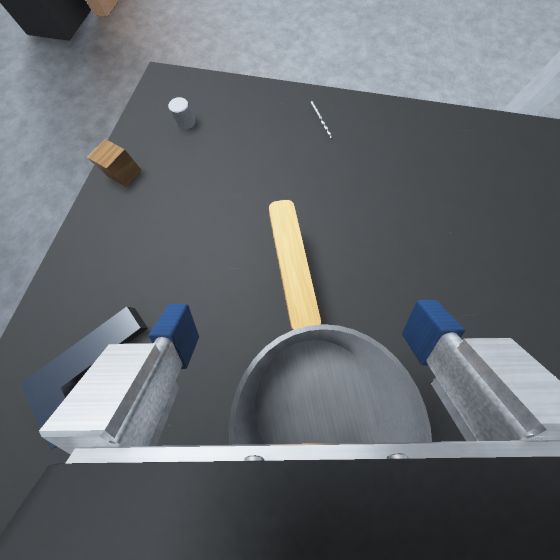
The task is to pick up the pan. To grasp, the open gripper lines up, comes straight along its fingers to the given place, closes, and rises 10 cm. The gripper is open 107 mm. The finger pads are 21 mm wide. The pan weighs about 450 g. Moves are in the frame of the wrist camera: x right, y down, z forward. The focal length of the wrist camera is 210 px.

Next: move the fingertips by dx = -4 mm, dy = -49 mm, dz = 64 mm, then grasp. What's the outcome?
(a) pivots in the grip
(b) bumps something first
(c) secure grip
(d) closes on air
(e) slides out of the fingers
a

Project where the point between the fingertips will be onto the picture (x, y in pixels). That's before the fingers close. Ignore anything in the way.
(287, 243)
